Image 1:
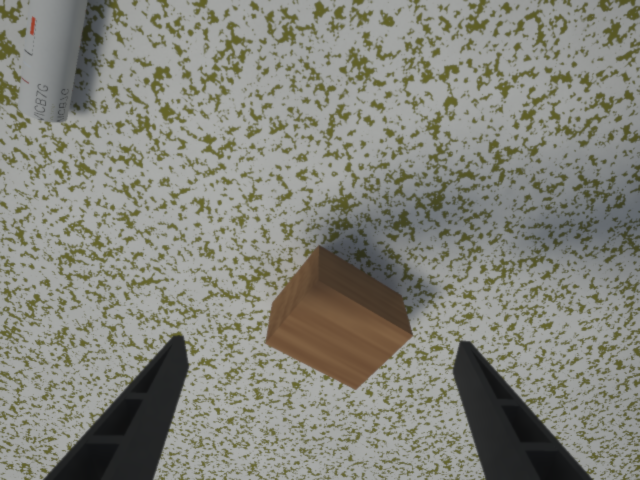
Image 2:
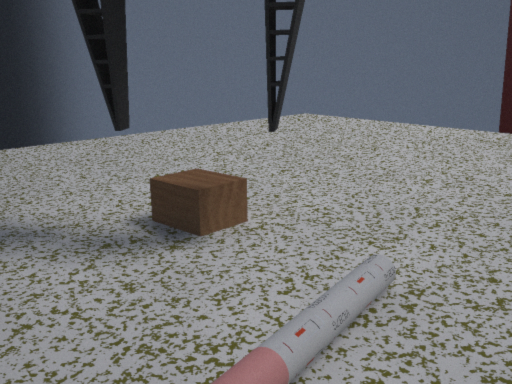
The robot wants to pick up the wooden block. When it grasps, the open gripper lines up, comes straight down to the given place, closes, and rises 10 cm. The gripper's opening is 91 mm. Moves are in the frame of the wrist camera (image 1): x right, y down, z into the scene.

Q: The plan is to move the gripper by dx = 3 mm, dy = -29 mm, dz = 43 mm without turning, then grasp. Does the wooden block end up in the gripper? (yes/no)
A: no

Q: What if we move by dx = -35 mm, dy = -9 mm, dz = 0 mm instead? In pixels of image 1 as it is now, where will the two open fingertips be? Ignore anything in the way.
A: (82, 325) and (352, 330)

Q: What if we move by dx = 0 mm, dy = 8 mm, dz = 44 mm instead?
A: (218, 343) and (423, 347)

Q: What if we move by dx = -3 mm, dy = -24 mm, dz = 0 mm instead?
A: (178, 279) and (448, 285)

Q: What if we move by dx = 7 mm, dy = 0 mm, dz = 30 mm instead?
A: (228, 331) and (450, 336)

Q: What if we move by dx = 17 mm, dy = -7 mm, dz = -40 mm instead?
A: (203, 364) and (577, 371)
